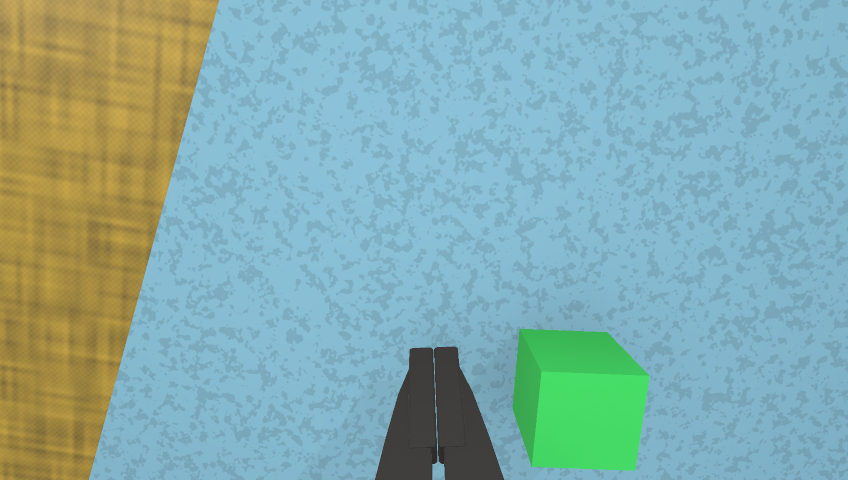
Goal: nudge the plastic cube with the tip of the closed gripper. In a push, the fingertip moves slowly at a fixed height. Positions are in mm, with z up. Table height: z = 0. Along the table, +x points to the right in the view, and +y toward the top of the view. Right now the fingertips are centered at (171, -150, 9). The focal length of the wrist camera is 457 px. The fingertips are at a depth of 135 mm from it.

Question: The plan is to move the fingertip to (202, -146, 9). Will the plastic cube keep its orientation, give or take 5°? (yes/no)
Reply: no
